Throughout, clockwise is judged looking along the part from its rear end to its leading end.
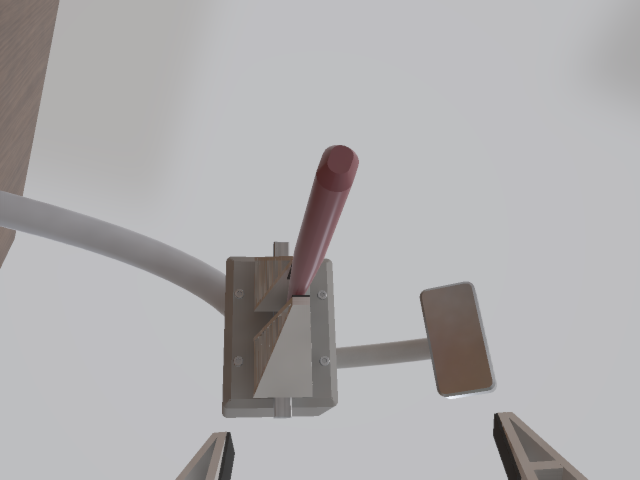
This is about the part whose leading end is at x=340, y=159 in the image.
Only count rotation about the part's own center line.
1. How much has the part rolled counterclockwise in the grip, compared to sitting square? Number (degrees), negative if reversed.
19
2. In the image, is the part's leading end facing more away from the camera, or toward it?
Toward
